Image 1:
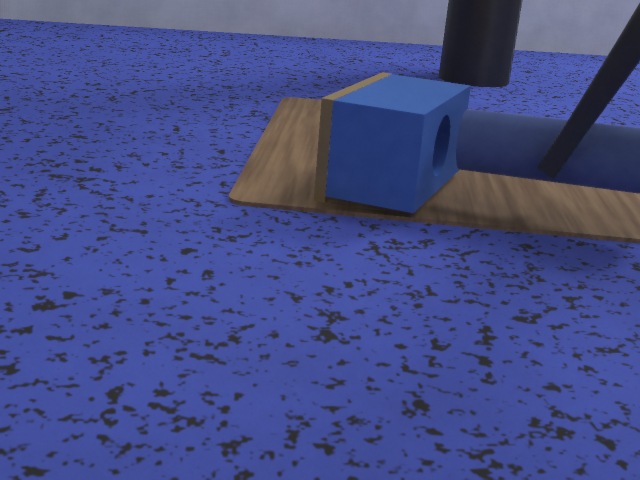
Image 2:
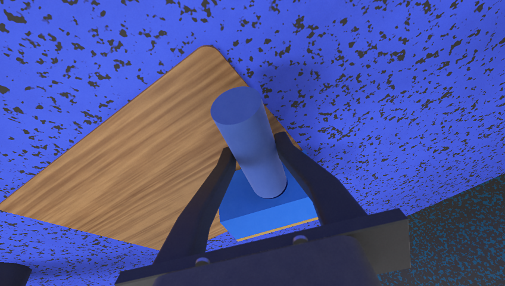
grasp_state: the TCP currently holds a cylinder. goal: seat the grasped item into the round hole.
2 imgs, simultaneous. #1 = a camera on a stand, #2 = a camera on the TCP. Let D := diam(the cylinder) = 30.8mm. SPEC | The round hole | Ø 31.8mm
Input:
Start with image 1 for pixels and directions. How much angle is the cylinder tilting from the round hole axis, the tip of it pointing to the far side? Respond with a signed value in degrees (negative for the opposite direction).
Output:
1

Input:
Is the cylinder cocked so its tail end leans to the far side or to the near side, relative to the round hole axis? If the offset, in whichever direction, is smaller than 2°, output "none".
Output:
none
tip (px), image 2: (269, 181)
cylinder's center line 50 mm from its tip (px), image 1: (563, 151)
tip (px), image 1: (463, 139)

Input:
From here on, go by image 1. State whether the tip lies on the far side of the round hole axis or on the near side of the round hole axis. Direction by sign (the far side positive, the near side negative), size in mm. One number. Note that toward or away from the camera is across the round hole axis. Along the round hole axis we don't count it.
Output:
-1.1
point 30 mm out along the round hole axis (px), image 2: (263, 165)
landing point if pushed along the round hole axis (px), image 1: (442, 135)
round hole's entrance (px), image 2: (270, 183)
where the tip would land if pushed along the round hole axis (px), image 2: (271, 187)
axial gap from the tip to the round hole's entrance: 11.0 mm

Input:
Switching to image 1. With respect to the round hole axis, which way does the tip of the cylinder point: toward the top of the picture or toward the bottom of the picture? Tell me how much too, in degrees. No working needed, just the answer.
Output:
down, 2°
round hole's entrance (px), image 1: (441, 145)
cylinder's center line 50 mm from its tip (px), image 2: (254, 149)

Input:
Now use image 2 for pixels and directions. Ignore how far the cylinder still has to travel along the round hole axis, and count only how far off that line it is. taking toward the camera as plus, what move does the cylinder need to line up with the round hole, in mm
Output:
-5.0 mm

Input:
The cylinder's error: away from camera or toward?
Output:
Toward the camera.
